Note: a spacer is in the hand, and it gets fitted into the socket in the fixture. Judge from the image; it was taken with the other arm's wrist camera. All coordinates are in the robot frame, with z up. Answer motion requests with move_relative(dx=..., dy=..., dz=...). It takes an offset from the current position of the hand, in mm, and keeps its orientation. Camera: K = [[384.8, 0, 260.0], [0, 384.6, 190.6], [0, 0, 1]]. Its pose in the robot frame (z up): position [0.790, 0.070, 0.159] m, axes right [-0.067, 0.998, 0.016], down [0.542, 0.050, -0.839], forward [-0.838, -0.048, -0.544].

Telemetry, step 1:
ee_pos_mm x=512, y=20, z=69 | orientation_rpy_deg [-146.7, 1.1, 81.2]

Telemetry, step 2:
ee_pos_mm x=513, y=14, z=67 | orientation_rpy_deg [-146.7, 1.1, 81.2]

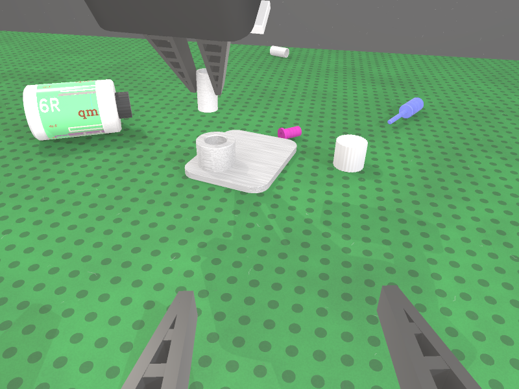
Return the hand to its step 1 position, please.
move_relative(dx=-1, dy=6, dz=2)
